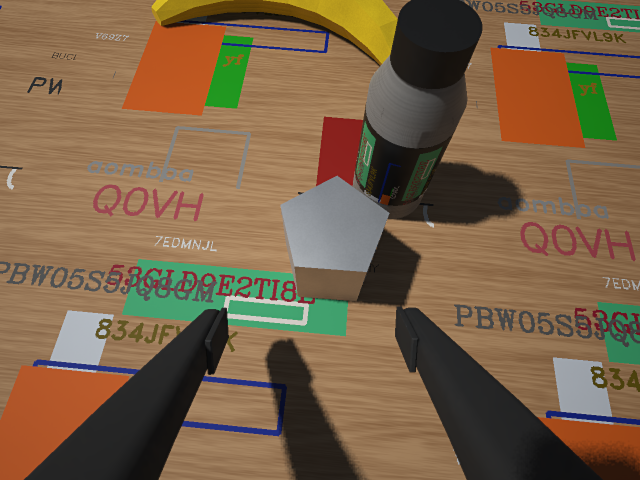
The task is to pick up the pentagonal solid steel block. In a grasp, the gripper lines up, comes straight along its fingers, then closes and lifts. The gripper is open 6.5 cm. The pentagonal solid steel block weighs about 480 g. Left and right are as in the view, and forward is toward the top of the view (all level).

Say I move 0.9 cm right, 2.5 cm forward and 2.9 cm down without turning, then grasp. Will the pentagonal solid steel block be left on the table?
No
